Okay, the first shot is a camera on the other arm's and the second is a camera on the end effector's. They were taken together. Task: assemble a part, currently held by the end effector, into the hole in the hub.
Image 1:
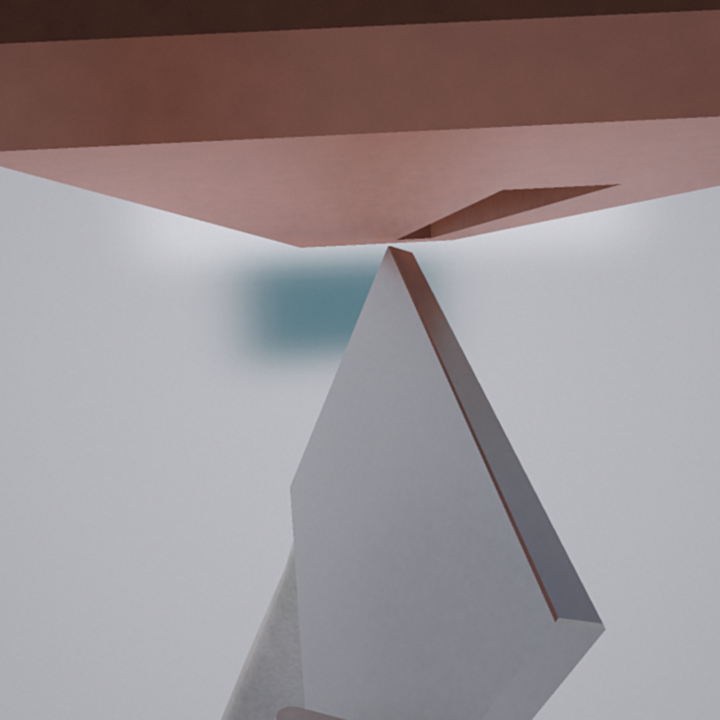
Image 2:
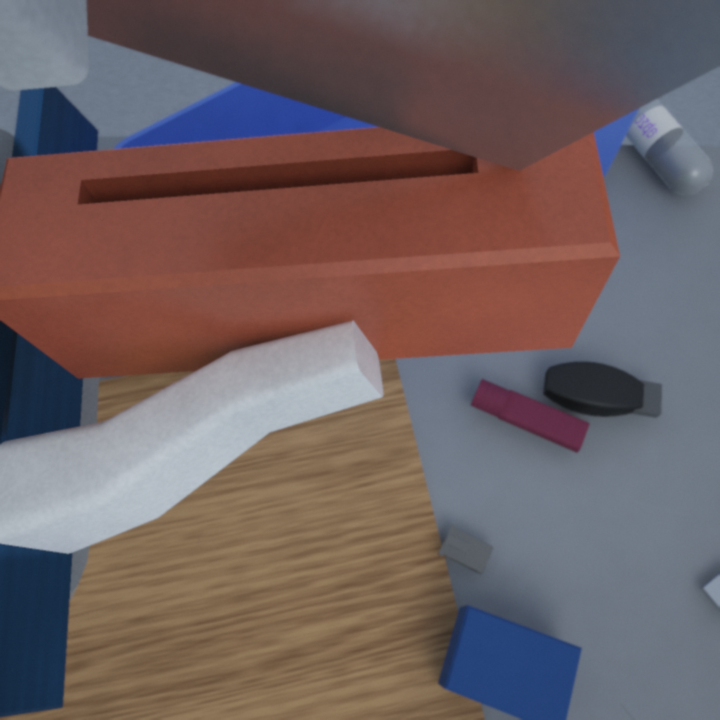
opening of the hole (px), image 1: (447,227)
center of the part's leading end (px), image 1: (457,365)
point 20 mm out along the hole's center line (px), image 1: (454,482)
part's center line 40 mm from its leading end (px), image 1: (317,640)
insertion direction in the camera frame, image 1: [-0.05, -0.99, -0.15]
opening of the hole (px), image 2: (274,176)
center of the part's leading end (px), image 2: (323,95)
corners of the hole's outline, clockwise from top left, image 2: (81,180), (475,147), (478,172), (77,204)
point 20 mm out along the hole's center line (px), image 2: (237,59)
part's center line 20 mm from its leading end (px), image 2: (374,13)
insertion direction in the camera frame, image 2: [0.08, 0.38, 0.92]
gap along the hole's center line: 11.9 mm
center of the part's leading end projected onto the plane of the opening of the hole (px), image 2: (335,160)
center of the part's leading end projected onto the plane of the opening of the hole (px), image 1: (453,231)

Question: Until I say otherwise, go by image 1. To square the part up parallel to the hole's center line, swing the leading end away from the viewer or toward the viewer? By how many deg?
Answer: away, 18°

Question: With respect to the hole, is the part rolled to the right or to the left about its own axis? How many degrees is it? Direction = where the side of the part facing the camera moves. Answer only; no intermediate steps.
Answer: right, 11°

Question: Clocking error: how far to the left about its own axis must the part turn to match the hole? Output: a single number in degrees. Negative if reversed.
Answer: 11

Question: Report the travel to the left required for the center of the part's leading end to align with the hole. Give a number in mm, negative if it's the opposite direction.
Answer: 0.5

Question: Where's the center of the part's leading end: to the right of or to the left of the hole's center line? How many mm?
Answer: right, 0.5 mm

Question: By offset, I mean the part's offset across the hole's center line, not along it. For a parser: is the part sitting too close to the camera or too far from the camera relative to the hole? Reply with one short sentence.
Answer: It is too far from the camera.

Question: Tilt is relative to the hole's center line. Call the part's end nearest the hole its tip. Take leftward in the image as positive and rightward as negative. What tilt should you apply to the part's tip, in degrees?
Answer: 25°

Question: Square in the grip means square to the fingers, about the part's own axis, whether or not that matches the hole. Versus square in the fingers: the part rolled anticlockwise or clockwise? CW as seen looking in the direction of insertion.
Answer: clockwise

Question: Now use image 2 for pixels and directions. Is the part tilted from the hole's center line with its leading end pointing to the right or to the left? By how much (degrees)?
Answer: left, 15°
